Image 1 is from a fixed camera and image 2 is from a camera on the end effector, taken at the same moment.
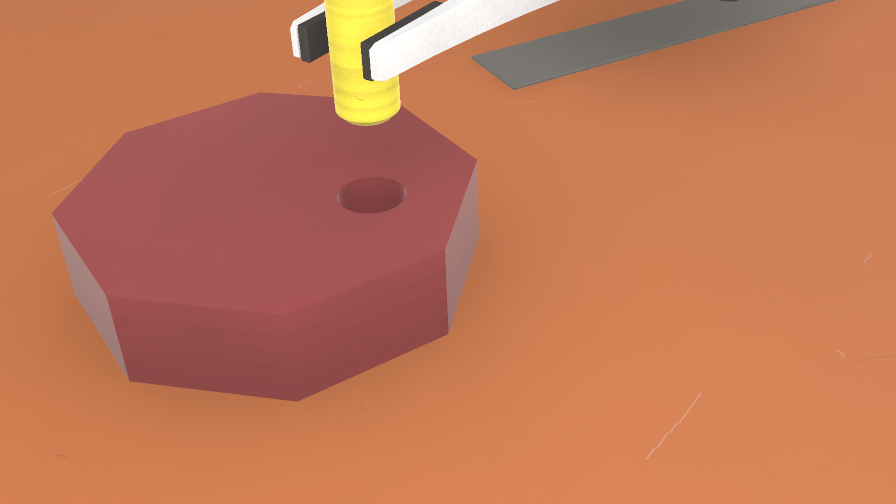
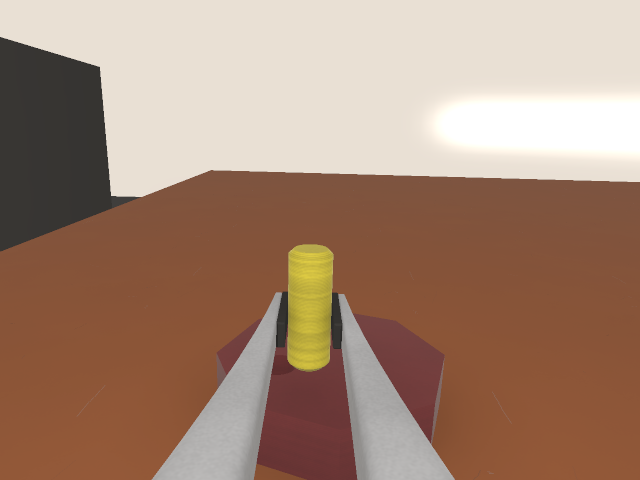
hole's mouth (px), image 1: (371, 194)
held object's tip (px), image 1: (368, 113)
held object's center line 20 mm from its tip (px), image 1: (361, 27)
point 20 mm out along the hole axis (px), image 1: (364, 108)
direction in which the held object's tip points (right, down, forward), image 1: [0.03, 0.81, 0.58]
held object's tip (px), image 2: (308, 362)
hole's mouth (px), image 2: (277, 364)
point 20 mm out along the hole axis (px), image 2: (277, 314)
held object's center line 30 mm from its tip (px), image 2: (310, 277)
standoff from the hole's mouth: 9.1 mm
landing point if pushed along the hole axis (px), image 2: (307, 387)
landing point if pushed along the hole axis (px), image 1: (371, 150)
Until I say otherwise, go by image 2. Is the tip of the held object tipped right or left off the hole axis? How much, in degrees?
0°
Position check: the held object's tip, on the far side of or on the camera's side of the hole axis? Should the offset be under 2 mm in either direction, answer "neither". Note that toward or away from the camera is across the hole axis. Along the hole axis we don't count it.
camera's side
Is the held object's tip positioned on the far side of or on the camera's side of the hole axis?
camera's side
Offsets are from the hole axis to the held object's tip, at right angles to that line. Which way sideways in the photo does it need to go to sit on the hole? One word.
left
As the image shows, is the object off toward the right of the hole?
Yes
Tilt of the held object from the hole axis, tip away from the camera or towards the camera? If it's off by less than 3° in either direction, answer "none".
none
